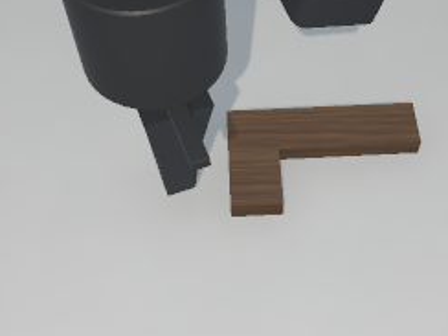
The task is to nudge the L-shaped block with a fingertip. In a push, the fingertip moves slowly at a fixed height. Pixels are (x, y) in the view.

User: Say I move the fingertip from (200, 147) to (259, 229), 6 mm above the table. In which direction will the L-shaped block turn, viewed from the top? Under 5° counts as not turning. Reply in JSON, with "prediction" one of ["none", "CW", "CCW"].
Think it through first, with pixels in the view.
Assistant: In the view, it goes mostly down.
The center of mass is at (306, 143).
The push's line passes left of the center of mass.
Pushing down, left of the center of mass, turns it counterclockwise.
Answer: {"prediction": "CCW"}
